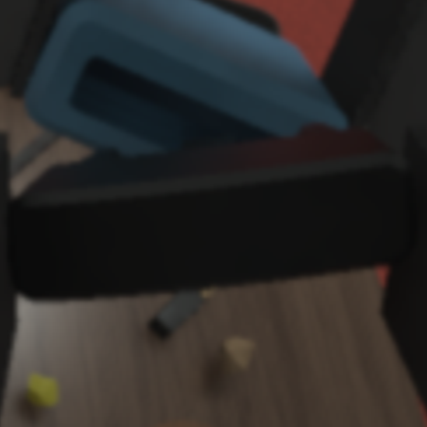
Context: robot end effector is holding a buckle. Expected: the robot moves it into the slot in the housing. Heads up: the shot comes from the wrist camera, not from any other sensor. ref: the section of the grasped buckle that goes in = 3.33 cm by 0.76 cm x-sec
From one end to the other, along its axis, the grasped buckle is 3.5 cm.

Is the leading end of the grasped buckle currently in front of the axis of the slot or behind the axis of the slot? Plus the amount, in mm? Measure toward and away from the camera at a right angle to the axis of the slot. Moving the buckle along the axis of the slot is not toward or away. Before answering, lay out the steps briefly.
Leading end at (212, 165), slot at (190, 129)
Gap along the axis ≈ 9.2 mm
Pushed straight in, it lands at (205, 137)
Its miss has a component of 11.8 px away from the viewer
Scale that way ≈ 6.66 px/mm
Offset = 11.8 / 6.66 = 1.8 mm
So: 1.8 mm behind

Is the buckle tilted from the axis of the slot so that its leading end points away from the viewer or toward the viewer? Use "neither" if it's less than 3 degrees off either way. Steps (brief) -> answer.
If it were straight, the buckle would be seen about 25° from end-on
It's seen about 10° from end-on
Its tail end leans 25 - 10 = 15° toward the viewer, so its leading end points away from the viewer
So: away

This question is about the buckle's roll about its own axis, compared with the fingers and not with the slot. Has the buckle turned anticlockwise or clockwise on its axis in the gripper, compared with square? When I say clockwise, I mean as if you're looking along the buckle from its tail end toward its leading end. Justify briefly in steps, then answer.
Across its leading end, its midline runs from (97, 178) to (328, 150)
Square in the fingers, that would run from (96, 164) to (328, 164)
So it's rolled about 7° anticlockwise
So: anticlockwise

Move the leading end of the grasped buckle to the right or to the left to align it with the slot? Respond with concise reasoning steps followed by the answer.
Leading end at (212, 165), slot at (190, 129)
Gap along the axis ≈ 9.2 mm
Pushed straight in, it lands at (205, 137)
Its miss has a component of 12.5 px to the right
Scale that way ≈ 7.28 px/mm
Offset = 12.5 / 7.28 = 1.7 mm
So: left

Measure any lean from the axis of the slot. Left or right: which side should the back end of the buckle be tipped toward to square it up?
Right

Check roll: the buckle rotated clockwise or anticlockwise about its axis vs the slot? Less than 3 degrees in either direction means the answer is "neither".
anticlockwise

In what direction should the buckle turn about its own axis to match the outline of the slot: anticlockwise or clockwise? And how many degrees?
33 degrees clockwise
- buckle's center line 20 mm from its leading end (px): (211, 199)
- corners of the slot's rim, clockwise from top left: (90, 52), (311, 149), (282, 199), (64, 106)
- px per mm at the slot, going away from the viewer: 6.7
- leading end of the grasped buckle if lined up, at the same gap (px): (196, 156)
